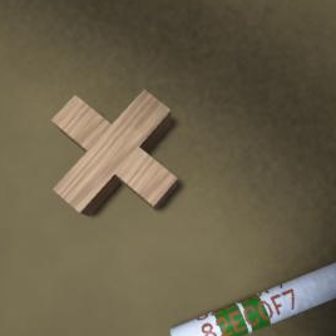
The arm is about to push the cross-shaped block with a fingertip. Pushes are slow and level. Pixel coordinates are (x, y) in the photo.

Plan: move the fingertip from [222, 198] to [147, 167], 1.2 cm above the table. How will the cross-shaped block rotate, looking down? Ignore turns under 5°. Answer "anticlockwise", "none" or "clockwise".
none
